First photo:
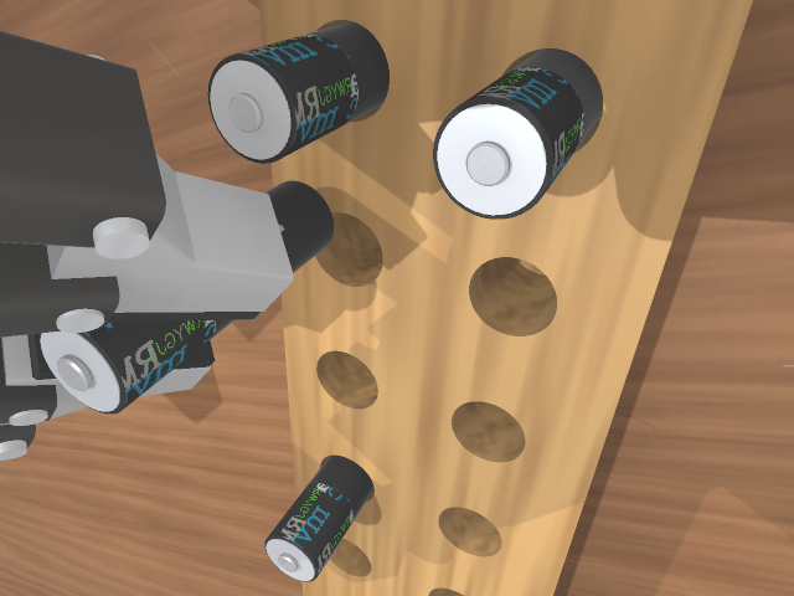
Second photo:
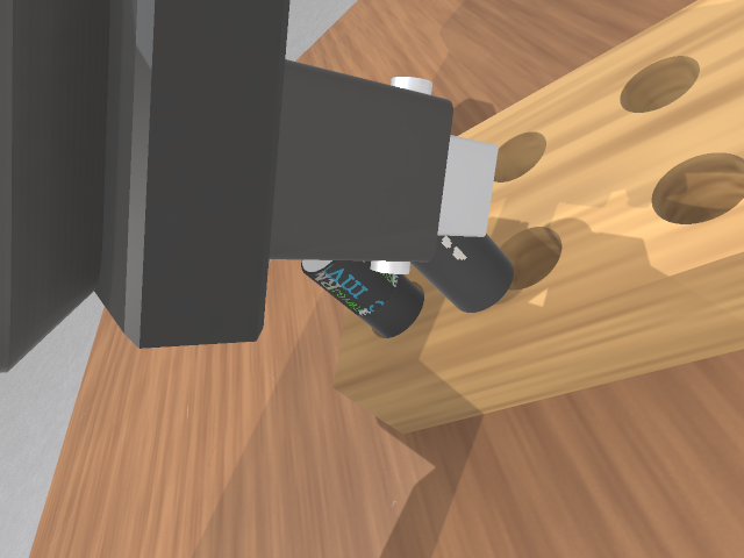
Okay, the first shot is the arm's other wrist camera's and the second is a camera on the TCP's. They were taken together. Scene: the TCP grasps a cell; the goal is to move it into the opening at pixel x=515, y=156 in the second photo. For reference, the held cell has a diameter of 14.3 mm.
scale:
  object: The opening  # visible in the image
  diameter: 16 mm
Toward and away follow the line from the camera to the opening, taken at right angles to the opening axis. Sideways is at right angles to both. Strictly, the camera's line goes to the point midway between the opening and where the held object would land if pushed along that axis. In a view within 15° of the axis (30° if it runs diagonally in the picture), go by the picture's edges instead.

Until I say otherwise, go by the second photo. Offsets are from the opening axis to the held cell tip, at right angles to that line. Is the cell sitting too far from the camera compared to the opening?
No

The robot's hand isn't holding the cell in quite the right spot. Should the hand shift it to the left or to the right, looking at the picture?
It should shift it to the right.
